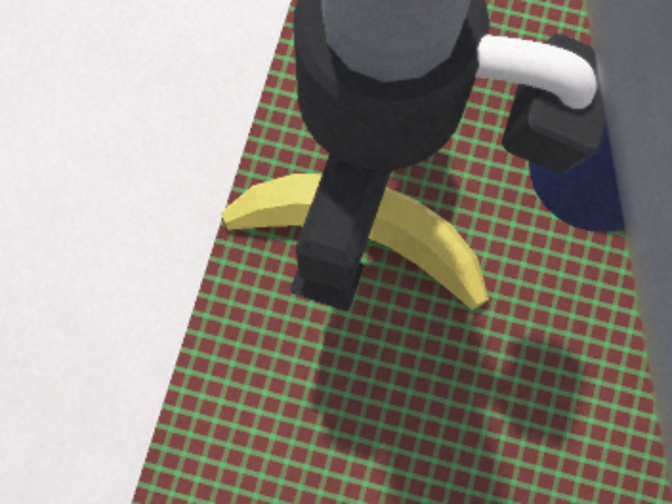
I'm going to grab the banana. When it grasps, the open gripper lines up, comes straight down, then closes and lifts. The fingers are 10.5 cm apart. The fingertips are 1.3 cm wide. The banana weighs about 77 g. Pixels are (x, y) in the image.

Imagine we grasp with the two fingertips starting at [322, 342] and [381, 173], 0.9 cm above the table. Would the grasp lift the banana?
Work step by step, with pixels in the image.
Way in: clear.
The fingers overlap it by 1.9 cm from their tips.
Width at the pads: 3.2 cm
Once gripped, the pads press on it head-on.
Weight: about 77 g
Center of mass: [364, 220], 0.7 cm horizontally from the middle of where it's gripped
The pads can hold that.
Answer: Yes.
